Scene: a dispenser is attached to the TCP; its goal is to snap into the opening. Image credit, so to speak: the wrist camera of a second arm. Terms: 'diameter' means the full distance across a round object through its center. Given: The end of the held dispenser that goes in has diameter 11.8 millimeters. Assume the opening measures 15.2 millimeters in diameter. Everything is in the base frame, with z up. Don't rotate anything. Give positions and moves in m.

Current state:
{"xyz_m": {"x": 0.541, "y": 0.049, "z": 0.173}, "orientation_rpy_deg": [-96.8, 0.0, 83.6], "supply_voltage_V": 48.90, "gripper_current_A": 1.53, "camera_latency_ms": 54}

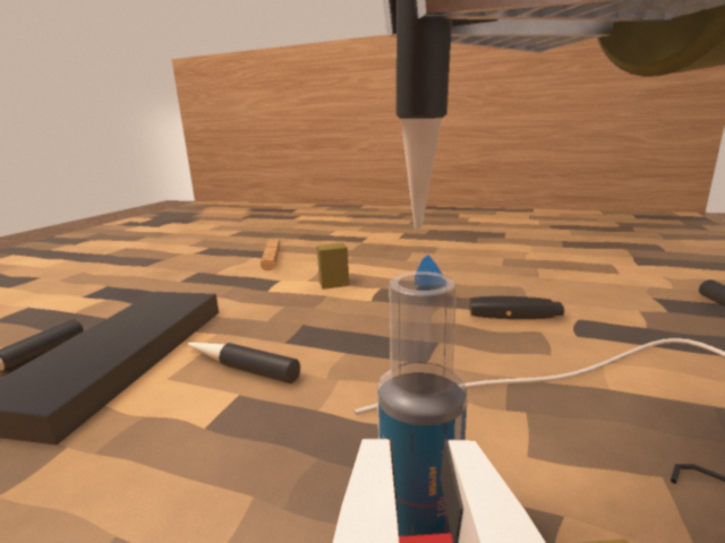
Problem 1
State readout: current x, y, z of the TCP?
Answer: {"x": 0.541, "y": 0.049, "z": 0.173}

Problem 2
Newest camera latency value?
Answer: 54 ms

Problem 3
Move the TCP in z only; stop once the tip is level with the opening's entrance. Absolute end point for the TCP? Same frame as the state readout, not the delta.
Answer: {"x": 0.541, "y": 0.049, "z": 0.157}
